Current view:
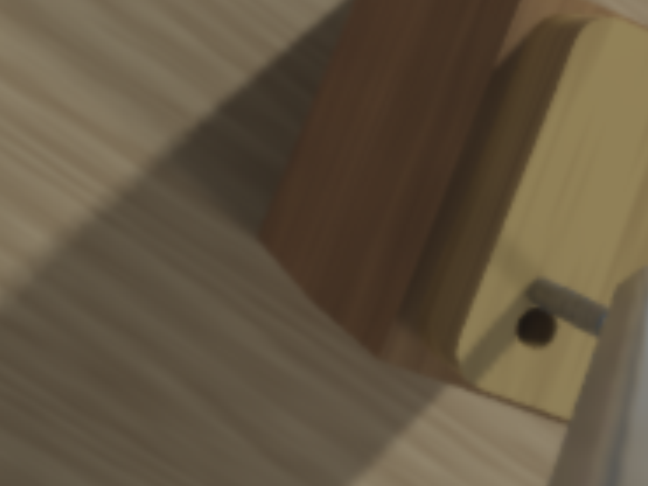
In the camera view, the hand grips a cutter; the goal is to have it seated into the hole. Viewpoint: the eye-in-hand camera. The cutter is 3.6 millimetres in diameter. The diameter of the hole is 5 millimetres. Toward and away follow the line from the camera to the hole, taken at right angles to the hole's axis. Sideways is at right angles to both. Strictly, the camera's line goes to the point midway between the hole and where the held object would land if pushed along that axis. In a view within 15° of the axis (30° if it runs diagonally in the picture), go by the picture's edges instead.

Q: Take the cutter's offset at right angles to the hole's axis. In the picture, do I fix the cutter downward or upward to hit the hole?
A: Fix it downward in the picture.
